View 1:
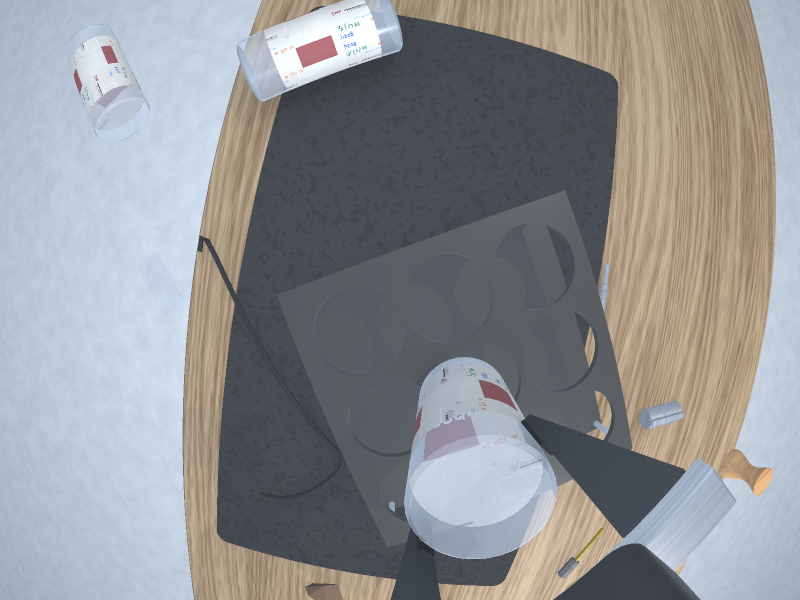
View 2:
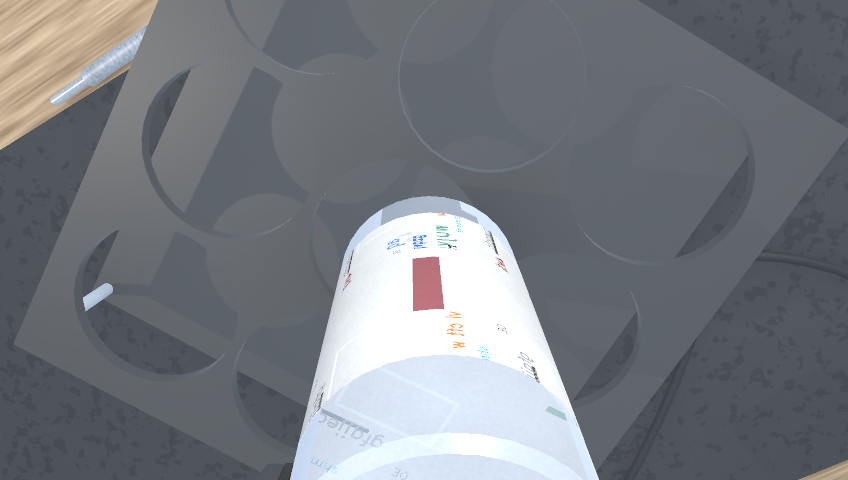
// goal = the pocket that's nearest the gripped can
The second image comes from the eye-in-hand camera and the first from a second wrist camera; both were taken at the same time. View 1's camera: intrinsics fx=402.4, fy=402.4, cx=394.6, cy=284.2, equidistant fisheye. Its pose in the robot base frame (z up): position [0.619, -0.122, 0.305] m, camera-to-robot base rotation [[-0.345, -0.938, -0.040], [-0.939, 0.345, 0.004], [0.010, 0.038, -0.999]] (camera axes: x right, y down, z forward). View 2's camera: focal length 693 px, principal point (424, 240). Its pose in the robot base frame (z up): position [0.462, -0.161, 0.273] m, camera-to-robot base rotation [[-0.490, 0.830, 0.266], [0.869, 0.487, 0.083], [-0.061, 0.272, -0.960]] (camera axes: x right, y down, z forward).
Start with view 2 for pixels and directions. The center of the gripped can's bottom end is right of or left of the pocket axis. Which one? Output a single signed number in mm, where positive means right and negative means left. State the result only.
13

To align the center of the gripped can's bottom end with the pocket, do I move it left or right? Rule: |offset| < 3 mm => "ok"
Left

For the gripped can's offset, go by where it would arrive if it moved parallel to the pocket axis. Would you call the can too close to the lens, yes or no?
No

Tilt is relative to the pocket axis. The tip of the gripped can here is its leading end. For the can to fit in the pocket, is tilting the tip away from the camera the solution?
Yes

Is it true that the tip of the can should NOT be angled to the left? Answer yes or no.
yes

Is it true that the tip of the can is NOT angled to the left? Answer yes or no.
no

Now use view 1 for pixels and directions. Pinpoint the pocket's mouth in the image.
(479, 386)

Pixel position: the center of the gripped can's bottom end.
(463, 398)

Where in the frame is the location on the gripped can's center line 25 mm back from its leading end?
(465, 412)

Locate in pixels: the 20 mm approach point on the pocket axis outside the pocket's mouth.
(486, 395)

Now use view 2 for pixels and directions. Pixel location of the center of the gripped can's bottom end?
(428, 277)

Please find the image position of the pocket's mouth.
(395, 245)

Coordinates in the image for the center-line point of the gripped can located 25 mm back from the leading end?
(431, 313)

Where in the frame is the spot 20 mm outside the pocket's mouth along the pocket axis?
(388, 264)

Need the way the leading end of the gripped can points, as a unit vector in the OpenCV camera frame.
[-0.02, -0.35, 0.94]

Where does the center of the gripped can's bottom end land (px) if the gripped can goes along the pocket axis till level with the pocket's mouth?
(430, 266)

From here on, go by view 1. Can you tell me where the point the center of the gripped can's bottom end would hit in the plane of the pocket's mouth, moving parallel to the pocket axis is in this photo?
(460, 393)

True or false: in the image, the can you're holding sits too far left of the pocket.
True

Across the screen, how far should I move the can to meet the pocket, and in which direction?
13 mm to the right

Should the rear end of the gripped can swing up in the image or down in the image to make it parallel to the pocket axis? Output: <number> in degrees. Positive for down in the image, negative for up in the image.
0

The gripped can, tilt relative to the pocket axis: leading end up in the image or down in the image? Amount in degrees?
0 degrees

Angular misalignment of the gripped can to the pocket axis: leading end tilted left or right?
Right

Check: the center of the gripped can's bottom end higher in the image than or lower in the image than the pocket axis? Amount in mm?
4 mm lower
